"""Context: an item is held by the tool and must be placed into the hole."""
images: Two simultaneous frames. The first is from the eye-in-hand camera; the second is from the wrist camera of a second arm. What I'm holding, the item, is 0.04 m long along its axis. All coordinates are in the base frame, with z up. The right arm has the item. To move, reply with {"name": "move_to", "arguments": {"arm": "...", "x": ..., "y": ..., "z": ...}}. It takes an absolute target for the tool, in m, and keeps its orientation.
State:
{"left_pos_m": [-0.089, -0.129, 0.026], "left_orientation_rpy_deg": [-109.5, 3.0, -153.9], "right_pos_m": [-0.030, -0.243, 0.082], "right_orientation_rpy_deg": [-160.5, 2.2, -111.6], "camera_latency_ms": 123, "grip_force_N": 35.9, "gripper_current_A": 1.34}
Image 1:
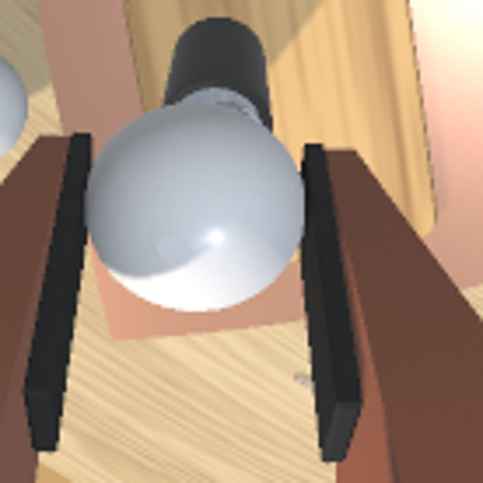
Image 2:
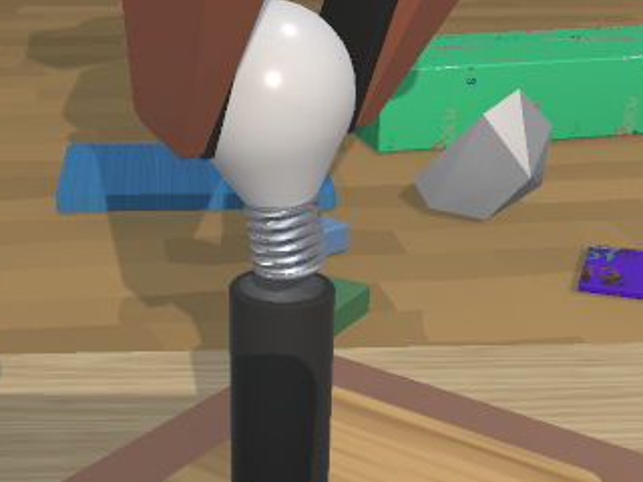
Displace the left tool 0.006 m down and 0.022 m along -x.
{"name": "move_to", "arguments": {"arm": "left", "x": -0.111, "y": -0.129, "z": 0.020}}

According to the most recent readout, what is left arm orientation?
[-109.5, 3.0, -153.9]
